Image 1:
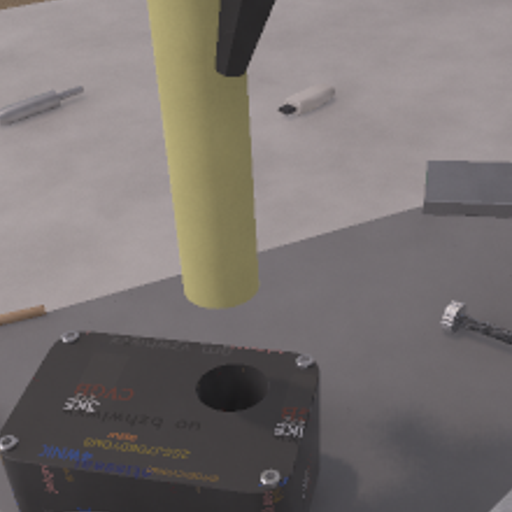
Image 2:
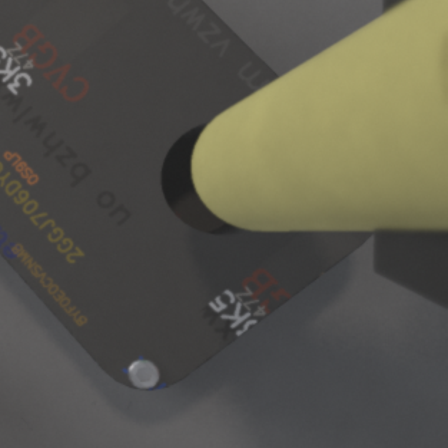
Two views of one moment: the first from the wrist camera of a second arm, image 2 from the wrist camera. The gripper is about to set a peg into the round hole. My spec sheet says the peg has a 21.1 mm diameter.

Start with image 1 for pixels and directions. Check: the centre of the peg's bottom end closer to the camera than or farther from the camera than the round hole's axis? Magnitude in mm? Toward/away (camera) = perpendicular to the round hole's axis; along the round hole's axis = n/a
Closer, 0.2 mm
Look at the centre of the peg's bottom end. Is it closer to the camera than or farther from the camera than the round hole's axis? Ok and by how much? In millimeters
Closer, 0.2 mm
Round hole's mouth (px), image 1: (232, 387)
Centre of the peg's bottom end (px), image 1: (221, 286)
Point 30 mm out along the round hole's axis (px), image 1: (225, 307)
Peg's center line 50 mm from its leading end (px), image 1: (205, 111)
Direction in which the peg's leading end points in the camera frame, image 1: [0.07, 0.70, 0.71]
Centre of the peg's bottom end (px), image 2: (262, 165)
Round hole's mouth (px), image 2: (222, 177)
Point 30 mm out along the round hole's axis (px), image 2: (256, 168)
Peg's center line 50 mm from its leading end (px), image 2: (362, 137)
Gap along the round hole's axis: 37.2 mm
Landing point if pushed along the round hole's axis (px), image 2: (220, 177)
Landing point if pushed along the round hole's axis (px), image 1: (230, 387)
